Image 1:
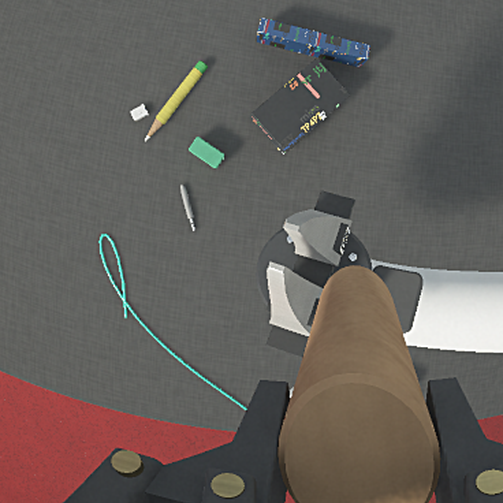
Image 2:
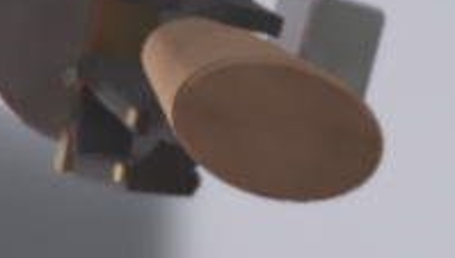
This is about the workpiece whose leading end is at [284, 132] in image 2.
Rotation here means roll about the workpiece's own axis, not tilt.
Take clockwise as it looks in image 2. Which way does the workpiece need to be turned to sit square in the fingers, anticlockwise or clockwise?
Anticlockwise

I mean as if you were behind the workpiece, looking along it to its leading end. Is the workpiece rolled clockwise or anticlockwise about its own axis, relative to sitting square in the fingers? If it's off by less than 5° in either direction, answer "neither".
neither

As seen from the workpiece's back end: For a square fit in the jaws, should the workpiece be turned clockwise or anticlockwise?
Clockwise

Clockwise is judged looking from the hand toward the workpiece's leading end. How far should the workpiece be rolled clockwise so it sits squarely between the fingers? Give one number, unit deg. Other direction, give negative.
3
